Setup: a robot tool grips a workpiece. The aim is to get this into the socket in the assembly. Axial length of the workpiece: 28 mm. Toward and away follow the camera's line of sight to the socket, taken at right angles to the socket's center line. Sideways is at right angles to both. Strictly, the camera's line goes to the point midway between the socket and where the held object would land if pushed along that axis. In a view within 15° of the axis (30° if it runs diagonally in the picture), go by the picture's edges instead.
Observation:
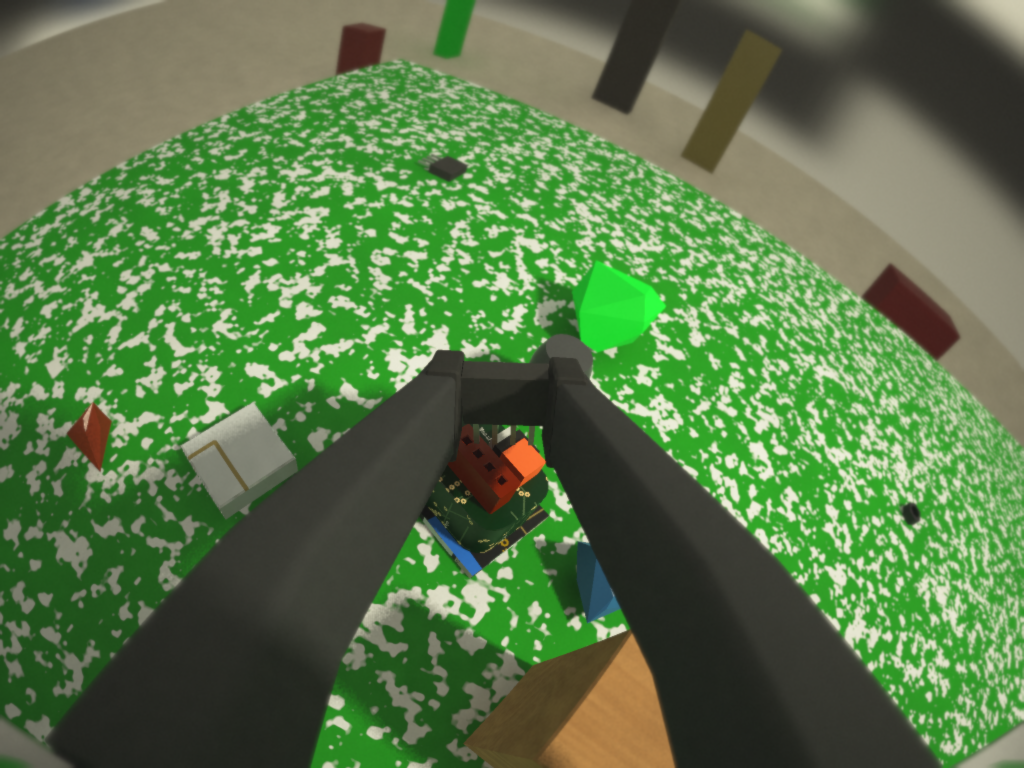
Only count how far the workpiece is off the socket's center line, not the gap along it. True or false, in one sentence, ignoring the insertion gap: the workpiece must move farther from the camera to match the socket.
False, it must not move farther from the camera.
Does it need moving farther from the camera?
No.
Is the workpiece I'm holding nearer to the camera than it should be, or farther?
It's farther than it should be.
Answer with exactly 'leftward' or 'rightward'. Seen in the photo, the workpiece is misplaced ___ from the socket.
rightward
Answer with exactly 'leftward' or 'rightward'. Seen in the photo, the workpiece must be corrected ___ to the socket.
leftward
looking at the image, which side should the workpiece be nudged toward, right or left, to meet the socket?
left
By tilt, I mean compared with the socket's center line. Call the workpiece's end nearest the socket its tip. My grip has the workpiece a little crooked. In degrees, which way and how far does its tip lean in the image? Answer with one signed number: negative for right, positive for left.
-16.4°
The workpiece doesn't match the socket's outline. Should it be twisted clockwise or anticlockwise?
clockwise
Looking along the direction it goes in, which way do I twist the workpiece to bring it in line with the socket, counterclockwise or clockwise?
Twist it 45.1° clockwise.
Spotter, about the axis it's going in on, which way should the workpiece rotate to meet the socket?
Clockwise
